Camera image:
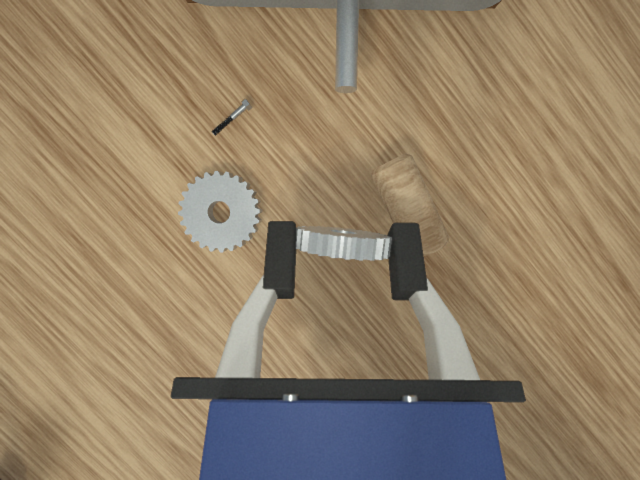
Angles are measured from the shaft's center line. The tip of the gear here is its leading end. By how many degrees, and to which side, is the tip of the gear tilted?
5° to the right

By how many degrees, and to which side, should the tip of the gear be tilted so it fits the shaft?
5° to the left
